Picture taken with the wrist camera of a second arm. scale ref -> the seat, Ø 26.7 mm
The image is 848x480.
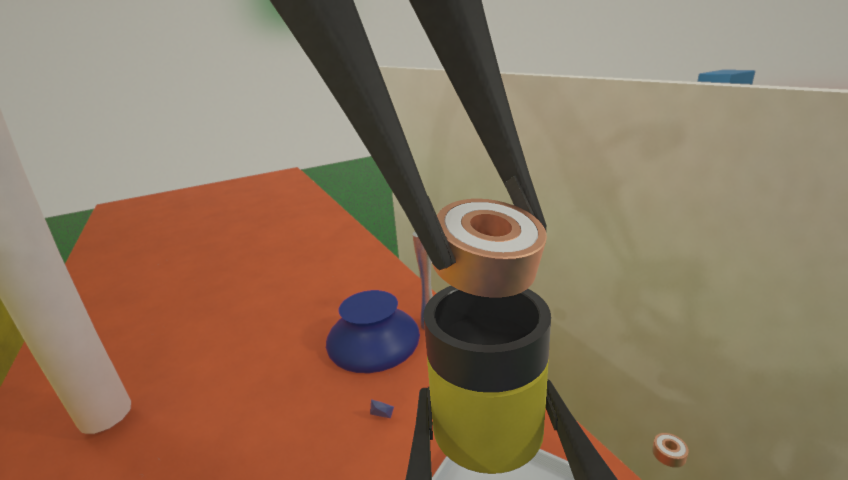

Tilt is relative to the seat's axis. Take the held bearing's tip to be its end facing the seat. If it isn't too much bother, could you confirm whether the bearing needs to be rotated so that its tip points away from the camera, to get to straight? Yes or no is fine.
No
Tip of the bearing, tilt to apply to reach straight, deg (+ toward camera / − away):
8°
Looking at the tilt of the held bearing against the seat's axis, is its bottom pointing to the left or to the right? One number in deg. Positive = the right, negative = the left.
-10
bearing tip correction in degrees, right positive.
10
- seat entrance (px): [486, 311]
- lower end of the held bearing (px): [483, 262]
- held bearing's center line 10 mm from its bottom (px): [490, 228]
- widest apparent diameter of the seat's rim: 104 px
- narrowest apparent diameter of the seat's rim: 59 px
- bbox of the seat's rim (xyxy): [434, 284, 538, 344]
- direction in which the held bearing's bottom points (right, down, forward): [-0.09, 0.83, 0.55]
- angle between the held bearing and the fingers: 52 degrees
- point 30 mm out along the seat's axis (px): [484, 202]
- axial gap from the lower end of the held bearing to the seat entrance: 14.3 mm
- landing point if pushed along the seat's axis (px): [483, 311]
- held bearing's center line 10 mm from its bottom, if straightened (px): [482, 225]
